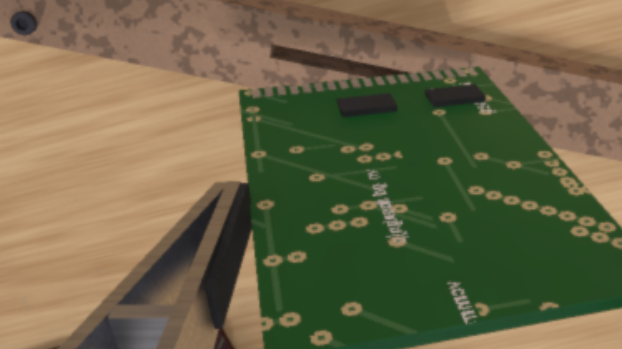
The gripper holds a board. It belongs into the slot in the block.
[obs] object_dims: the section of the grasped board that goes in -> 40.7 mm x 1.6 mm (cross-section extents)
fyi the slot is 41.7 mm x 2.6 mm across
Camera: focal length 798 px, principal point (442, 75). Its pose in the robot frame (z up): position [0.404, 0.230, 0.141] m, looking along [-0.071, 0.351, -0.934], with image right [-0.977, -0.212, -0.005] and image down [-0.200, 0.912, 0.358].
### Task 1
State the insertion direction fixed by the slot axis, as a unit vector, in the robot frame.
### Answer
[0.00, 0.00, -1.00]
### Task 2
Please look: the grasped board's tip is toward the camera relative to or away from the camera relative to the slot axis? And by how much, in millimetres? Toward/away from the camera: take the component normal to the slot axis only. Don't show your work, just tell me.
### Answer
Toward, 1.1 mm
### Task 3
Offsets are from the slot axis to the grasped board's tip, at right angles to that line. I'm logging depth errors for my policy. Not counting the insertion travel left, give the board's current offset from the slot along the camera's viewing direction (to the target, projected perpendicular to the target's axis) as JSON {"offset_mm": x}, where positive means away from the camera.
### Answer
{"offset_mm": -1.1}
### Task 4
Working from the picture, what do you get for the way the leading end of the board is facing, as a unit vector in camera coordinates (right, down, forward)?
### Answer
[-0.27, -0.36, 0.90]
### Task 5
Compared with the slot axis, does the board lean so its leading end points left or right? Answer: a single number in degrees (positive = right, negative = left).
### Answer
-15
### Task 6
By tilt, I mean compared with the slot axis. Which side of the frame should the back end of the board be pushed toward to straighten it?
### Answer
Left
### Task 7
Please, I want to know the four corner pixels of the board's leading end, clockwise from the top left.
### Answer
(239, 89), (478, 66), (477, 74), (240, 98)
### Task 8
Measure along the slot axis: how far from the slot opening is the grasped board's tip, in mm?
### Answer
8.5 mm
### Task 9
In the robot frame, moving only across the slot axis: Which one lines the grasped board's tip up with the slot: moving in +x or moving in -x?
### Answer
-x
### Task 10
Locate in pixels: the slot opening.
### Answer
(386, 74)
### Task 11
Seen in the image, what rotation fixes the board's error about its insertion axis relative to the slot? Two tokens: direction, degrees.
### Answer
clockwise 12
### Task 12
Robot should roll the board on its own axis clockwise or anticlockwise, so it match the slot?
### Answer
clockwise
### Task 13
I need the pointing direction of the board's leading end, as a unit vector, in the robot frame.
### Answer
[0.27, 0.04, -0.96]
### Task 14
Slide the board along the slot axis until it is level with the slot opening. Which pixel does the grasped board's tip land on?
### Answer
(368, 64)
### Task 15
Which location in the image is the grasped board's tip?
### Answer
(363, 81)
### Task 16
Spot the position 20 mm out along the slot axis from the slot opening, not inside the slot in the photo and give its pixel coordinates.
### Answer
(377, 120)
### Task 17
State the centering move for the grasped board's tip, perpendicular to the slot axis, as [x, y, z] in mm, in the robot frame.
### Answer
[-3.5, 1.2, 0.0]
